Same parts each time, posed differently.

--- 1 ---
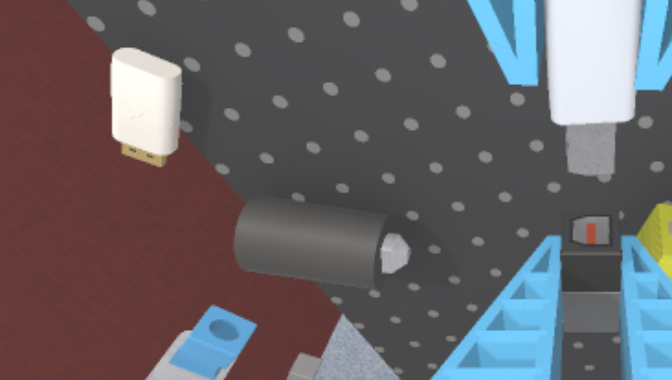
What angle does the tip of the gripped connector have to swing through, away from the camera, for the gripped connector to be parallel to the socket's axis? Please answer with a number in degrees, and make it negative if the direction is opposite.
0
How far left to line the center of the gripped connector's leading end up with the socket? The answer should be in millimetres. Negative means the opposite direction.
-0.4

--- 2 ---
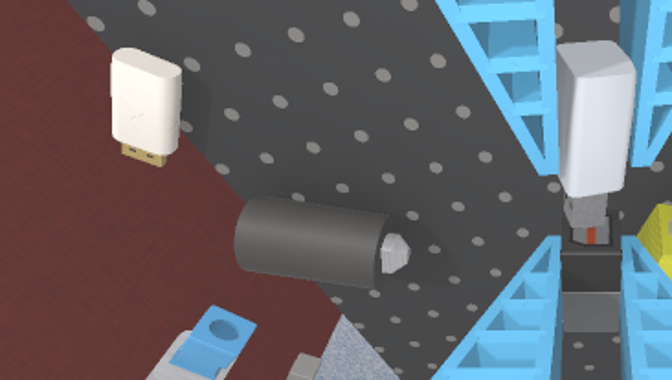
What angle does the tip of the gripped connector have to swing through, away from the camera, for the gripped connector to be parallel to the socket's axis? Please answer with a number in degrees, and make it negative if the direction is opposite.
1
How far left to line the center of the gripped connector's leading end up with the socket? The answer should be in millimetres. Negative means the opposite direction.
-1.8

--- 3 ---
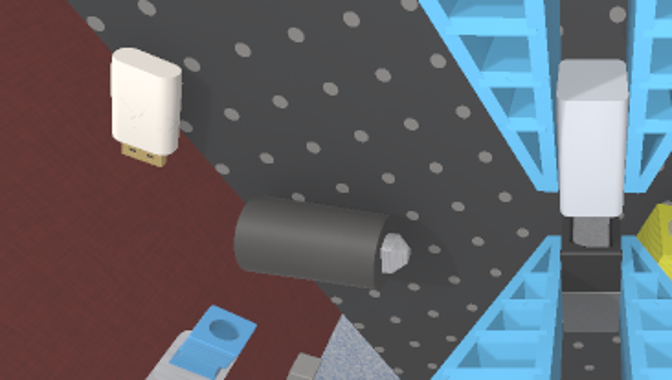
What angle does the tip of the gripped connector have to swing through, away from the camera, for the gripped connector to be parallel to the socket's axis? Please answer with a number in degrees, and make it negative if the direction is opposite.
-1
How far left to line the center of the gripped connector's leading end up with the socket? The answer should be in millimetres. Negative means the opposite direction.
0.0

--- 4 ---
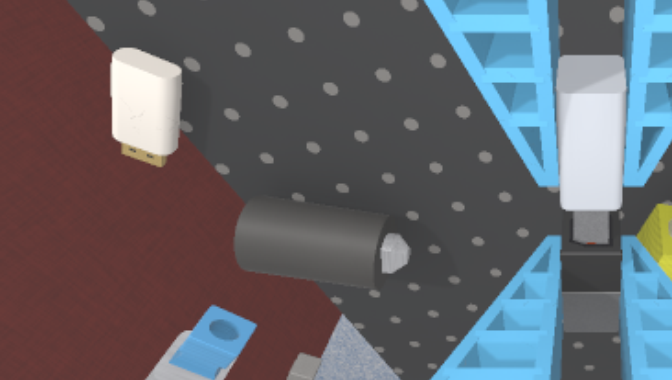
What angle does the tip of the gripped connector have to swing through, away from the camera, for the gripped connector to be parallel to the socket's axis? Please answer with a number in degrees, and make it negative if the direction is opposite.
0
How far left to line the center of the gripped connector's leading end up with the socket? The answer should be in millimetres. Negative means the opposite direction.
0.0

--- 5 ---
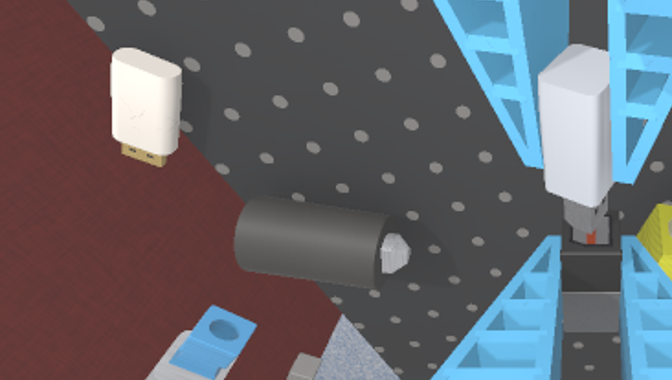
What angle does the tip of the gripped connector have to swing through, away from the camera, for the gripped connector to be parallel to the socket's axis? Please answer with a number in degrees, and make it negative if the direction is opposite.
-4
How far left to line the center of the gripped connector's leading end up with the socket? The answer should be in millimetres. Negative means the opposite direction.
-1.3

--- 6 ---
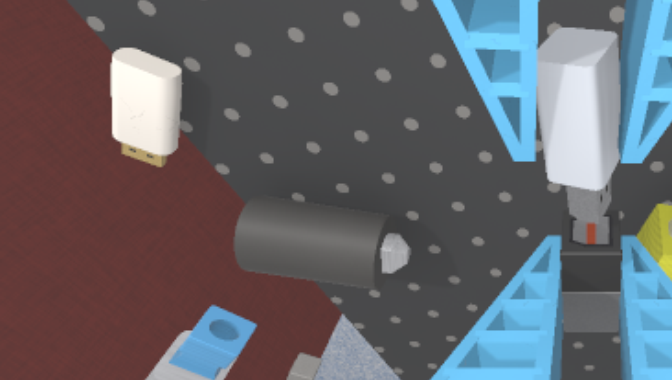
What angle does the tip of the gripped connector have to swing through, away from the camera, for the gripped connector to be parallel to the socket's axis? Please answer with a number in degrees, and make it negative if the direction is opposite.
0
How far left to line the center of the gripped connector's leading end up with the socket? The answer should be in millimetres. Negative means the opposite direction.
-0.3

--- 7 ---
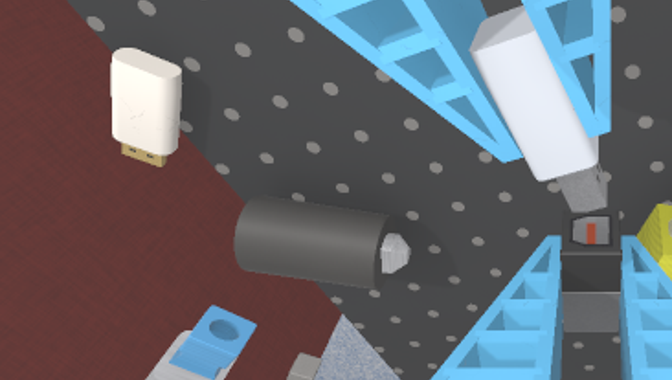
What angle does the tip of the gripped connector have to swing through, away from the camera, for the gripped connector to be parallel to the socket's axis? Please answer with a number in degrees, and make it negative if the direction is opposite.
2
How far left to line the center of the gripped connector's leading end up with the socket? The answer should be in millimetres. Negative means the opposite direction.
-0.2

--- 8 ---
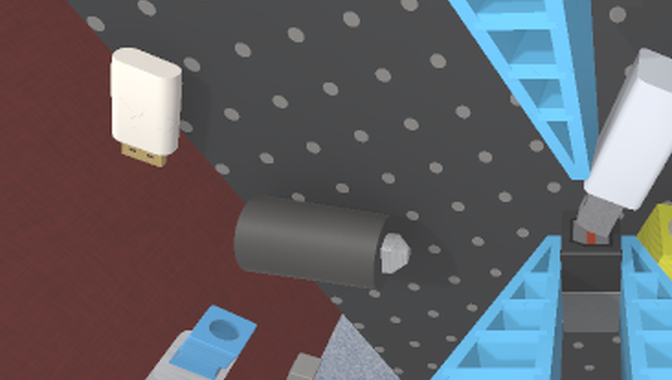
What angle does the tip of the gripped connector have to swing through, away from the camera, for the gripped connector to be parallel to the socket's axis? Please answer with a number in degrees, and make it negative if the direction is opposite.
0
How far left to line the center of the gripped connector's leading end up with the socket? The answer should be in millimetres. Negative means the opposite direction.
0.4
